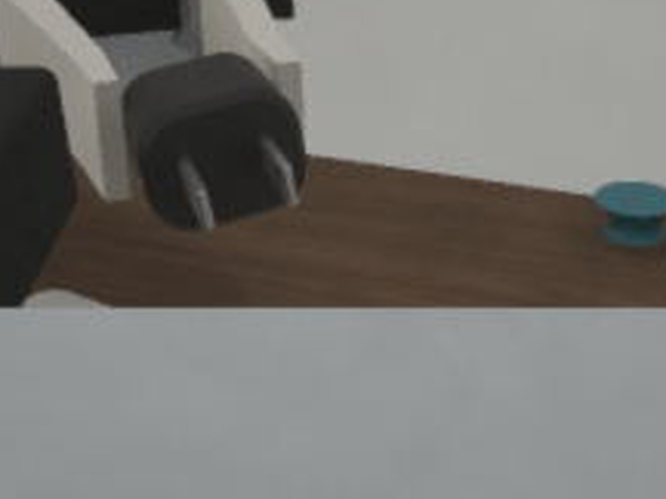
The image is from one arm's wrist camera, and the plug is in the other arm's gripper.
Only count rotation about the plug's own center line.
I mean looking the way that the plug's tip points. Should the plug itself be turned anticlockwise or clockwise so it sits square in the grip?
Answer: Anticlockwise
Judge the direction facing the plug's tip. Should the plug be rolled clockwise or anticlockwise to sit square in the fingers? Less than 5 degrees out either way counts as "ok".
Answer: Clockwise
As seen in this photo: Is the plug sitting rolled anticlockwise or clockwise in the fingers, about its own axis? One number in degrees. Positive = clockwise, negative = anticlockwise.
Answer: -9
